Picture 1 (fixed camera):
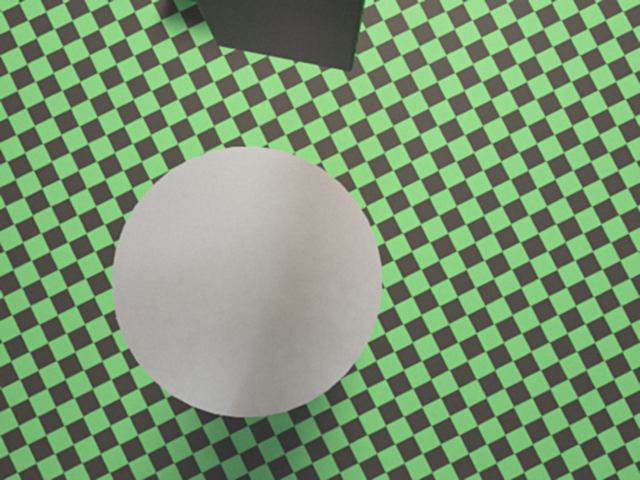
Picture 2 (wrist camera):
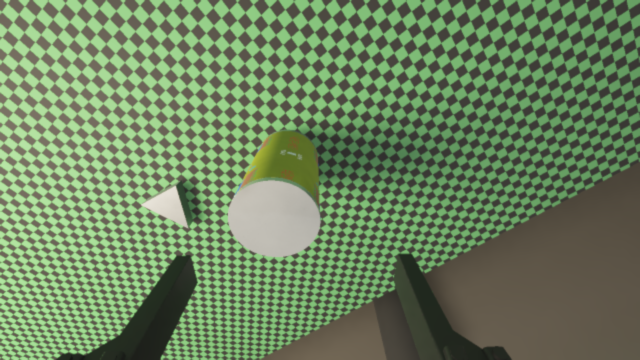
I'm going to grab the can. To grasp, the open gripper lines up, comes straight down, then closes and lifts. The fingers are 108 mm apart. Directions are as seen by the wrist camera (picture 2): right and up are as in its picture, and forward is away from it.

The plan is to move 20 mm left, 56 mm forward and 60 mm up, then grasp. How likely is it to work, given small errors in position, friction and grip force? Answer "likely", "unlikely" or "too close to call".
unlikely

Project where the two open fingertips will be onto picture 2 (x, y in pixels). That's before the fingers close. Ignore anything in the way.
[202, 164] and [348, 163]

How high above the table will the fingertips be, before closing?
97 mm

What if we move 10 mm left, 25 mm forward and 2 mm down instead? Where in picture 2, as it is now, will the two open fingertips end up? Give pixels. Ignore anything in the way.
[196, 258] and [368, 257]

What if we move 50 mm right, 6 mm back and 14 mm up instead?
[286, 246] and [494, 244]

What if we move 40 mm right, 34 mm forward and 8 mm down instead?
[279, 264] and [441, 263]

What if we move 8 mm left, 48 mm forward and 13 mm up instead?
[214, 229] and [365, 228]
